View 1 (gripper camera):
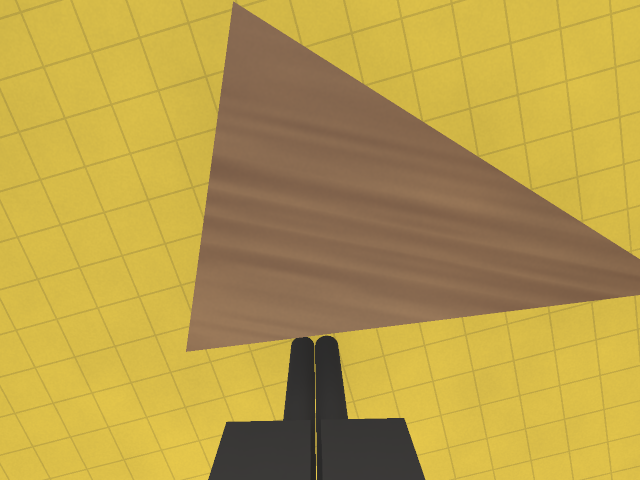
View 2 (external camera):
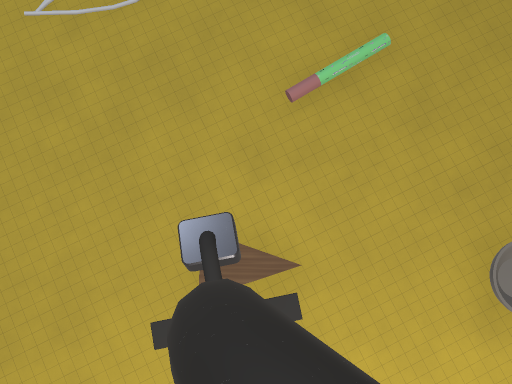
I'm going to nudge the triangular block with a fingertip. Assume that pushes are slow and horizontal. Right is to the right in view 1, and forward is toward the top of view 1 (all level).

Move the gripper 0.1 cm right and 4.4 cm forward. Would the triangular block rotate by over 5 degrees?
Yes
